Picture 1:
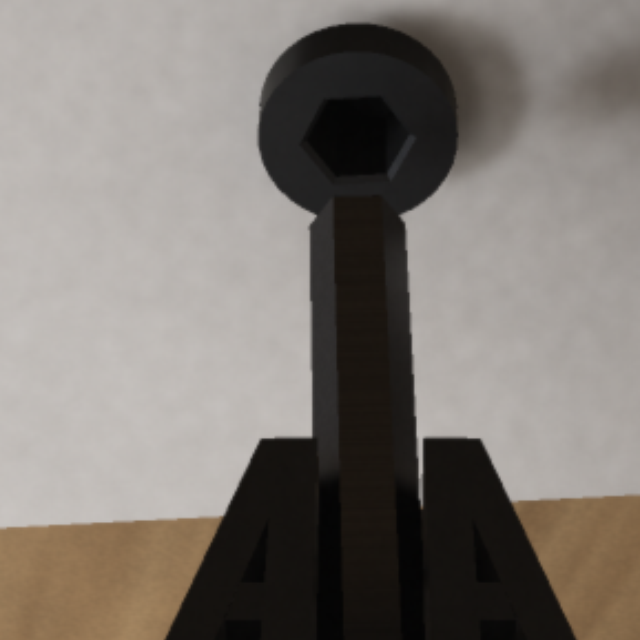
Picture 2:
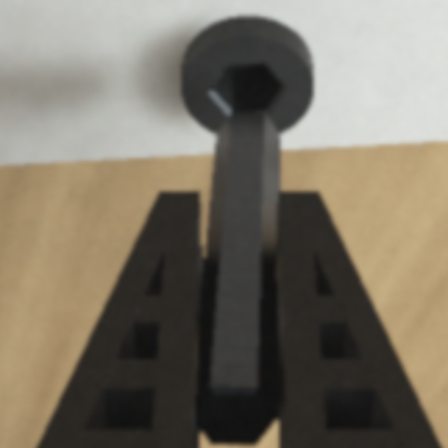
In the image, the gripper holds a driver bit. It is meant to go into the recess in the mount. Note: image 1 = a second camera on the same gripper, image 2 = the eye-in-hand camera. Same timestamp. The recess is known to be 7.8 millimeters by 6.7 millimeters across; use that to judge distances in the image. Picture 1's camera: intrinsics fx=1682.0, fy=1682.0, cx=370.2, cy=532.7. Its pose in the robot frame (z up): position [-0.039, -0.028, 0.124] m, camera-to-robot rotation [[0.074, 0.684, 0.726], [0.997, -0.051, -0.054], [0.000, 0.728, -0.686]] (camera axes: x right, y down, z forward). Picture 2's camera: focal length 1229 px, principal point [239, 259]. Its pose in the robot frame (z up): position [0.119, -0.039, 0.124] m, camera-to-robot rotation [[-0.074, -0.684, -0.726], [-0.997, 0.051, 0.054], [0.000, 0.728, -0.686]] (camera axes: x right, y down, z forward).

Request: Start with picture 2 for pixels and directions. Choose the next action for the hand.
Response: Swing the driver bit's tail end 13° to the far side, pivoting on its tip. Turn it 4° counterclockwise, as seen from its tail end. Shift the driver bit 0.9 mm to the far side. Then guide it straight in.
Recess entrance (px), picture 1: [357, 140]
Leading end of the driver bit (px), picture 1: [357, 220]
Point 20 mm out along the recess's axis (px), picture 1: [356, 311]
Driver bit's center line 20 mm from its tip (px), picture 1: [365, 453]
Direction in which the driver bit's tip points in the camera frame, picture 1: [-0.03, -0.86, 0.51]
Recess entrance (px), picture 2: [247, 90]
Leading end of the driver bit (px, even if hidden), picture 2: [248, 135]
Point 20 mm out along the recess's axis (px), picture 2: [248, 216]
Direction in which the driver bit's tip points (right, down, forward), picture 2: [0.03, -0.56, 0.83]
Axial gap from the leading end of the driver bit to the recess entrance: 8.6 mm
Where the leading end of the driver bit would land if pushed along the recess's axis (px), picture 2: [247, 84]
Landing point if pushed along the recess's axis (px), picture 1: [357, 151]

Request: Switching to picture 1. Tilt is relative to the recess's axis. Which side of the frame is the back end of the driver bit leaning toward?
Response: Right

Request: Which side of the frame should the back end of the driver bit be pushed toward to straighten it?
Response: Left
